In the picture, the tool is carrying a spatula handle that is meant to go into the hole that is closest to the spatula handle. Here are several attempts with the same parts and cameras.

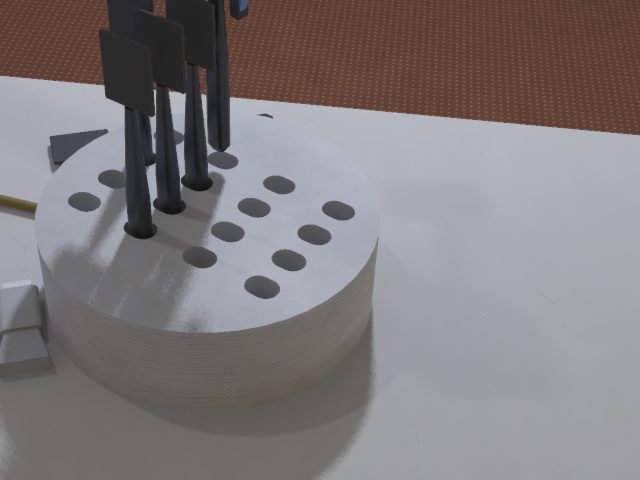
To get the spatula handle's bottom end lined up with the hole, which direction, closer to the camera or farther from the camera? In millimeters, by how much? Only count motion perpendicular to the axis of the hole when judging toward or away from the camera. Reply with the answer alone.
3.3 mm farther
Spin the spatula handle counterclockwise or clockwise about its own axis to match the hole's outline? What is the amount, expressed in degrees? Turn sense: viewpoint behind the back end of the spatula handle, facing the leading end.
1 degree counterclockwise
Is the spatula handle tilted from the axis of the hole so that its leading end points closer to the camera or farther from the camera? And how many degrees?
0 degrees
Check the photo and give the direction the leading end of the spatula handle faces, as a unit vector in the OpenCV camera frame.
[-0.04, 0.75, 0.66]
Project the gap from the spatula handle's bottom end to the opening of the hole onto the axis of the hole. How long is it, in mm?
11.3 mm

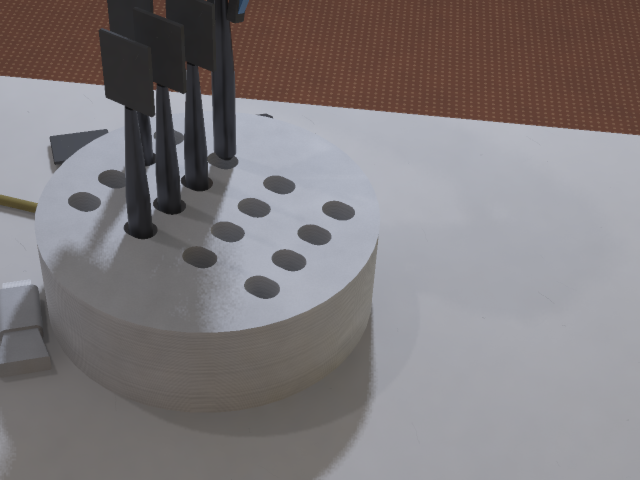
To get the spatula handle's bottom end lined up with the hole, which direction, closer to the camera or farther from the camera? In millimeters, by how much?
1.3 mm closer
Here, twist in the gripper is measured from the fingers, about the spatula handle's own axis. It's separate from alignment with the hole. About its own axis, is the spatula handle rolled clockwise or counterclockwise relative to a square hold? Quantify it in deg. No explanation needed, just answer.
8 degrees counterclockwise
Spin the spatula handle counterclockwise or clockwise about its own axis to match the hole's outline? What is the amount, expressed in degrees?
0 degrees
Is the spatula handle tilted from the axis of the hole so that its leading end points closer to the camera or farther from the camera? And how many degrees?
0 degrees
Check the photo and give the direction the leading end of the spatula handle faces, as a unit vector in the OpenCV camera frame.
[-0.04, 0.75, 0.66]
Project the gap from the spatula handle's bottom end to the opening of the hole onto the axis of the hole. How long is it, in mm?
1.5 mm

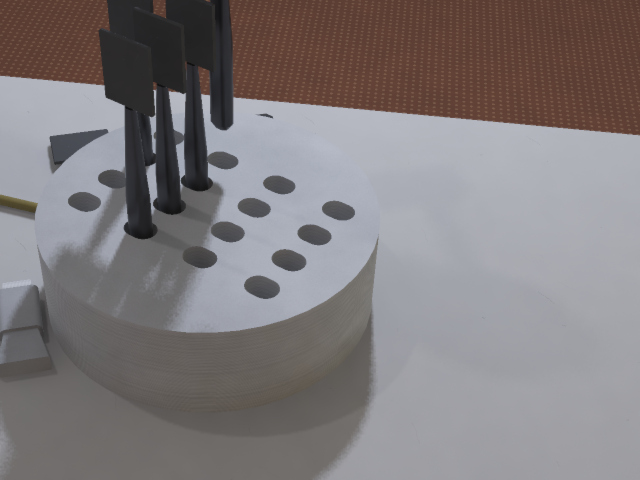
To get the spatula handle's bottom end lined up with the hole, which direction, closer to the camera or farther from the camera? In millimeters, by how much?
0.0 mm
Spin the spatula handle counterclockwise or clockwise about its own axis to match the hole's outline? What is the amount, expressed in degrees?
0 degrees
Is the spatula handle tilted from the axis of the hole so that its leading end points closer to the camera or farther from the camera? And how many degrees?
0 degrees
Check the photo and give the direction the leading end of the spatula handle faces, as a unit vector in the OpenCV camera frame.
[-0.04, 0.75, 0.66]
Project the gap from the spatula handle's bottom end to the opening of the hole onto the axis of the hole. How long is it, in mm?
24.2 mm

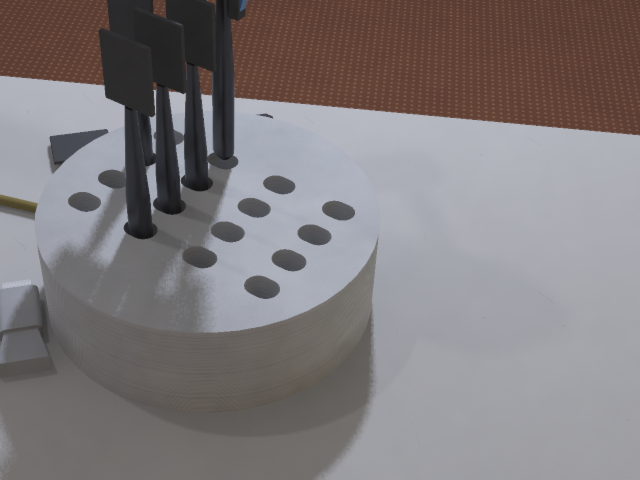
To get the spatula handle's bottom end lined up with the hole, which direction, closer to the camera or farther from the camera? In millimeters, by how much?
0.7 mm closer
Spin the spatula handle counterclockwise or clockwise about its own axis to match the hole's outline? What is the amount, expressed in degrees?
12 degrees counterclockwise
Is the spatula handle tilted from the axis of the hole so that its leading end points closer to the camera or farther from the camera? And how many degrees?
2 degrees closer
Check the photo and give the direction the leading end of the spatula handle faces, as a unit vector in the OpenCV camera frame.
[-0.05, 0.77, 0.64]
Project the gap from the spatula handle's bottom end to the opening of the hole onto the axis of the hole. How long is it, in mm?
2.4 mm

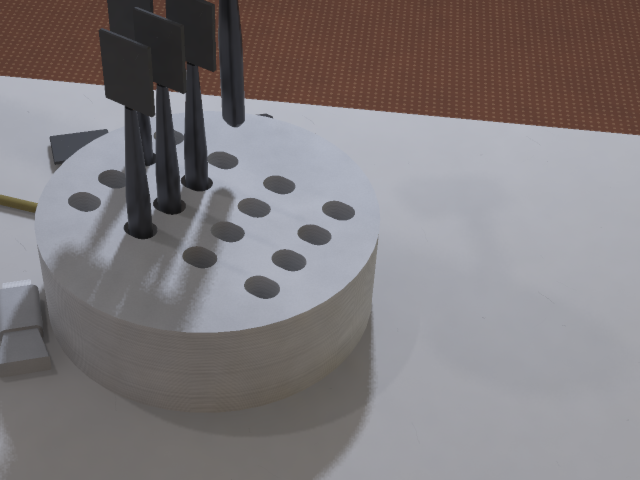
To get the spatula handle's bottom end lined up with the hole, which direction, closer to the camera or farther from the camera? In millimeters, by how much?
1.7 mm farther
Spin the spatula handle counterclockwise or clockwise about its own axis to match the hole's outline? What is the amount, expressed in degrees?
4 degrees counterclockwise
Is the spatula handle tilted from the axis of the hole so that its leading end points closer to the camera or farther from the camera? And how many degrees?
2 degrees farther
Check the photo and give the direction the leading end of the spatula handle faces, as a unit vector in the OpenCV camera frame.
[-0.02, 0.72, 0.69]
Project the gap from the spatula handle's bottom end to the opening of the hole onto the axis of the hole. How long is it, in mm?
27.7 mm

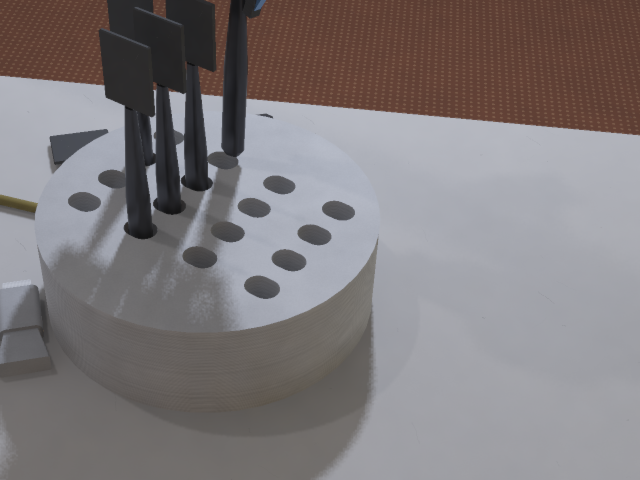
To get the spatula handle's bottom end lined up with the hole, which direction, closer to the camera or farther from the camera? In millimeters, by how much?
0.1 mm closer
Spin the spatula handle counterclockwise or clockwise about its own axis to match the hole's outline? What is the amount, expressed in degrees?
8 degrees clockwise
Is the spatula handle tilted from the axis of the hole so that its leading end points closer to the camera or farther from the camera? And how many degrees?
5 degrees closer
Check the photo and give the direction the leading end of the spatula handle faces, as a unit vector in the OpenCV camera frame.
[-0.08, 0.81, 0.59]
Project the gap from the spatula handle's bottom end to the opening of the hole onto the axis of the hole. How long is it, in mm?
4.7 mm

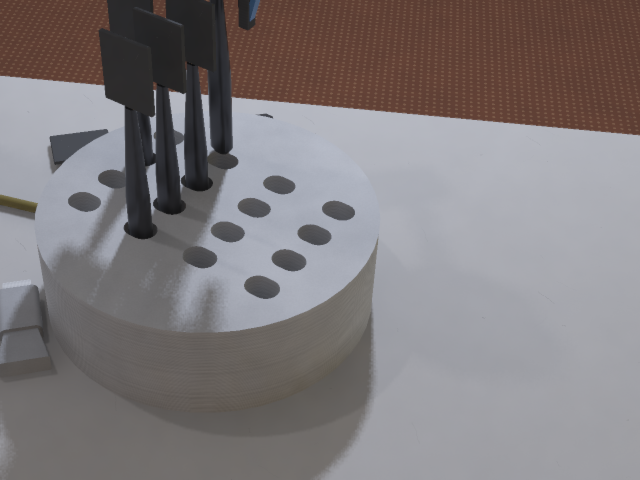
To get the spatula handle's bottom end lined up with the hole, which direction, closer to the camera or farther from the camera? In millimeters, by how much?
9.0 mm closer
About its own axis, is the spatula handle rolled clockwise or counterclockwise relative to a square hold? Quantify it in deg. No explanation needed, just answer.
1 degree counterclockwise
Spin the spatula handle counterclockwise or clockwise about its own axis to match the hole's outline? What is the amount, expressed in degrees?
1 degree clockwise
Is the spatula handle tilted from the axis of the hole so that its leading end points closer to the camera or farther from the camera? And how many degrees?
3 degrees farther
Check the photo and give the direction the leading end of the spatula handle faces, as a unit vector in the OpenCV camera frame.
[-0.03, 0.72, 0.70]
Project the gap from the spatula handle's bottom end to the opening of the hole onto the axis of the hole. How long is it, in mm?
0.3 mm

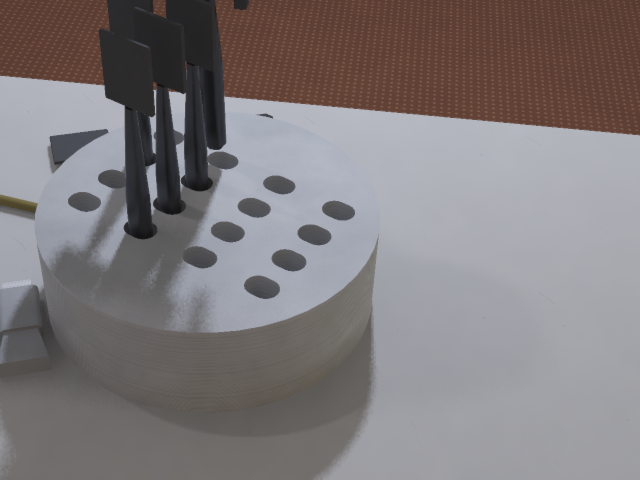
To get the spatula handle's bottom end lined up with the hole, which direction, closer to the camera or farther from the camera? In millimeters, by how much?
1.6 mm closer
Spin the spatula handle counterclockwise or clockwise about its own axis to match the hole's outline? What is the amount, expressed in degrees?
22 degrees clockwise
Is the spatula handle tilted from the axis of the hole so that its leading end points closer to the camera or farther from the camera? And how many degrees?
0 degrees
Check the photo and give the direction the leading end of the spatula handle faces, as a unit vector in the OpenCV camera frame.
[-0.02, 0.75, 0.66]
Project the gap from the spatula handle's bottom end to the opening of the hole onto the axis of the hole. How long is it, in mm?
8.7 mm
